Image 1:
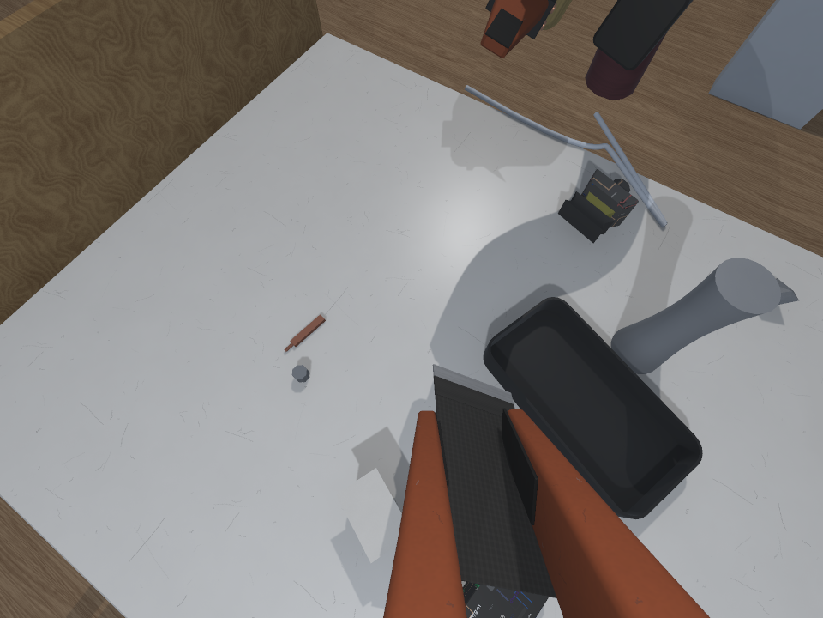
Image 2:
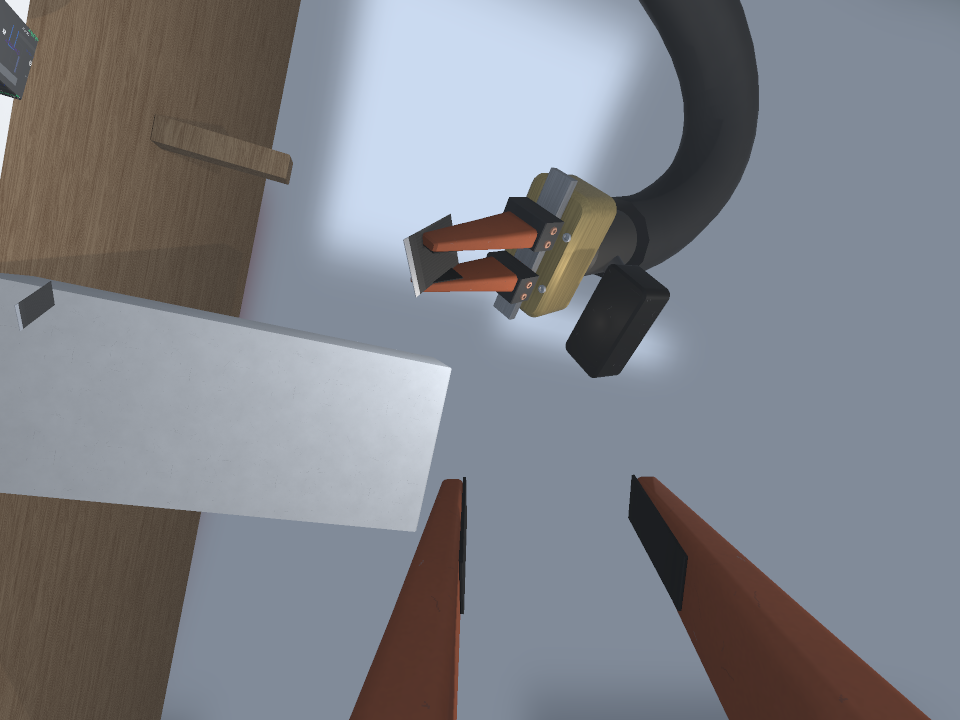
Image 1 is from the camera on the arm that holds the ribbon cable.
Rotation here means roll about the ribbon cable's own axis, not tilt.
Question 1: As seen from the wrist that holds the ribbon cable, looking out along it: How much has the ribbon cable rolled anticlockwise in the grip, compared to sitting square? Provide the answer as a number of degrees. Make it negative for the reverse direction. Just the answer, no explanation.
-29
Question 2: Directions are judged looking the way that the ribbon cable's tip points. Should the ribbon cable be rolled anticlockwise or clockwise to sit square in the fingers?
Anticlockwise
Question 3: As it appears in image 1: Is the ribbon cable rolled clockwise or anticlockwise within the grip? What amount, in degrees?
Clockwise, 29°
